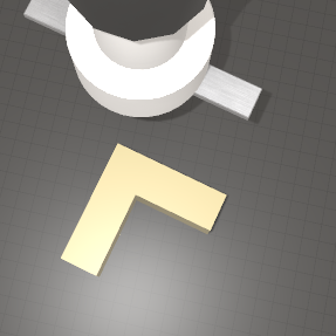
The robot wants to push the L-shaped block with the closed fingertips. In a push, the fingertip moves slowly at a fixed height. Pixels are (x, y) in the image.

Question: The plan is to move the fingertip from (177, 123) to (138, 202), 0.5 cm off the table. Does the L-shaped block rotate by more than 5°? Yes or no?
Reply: No
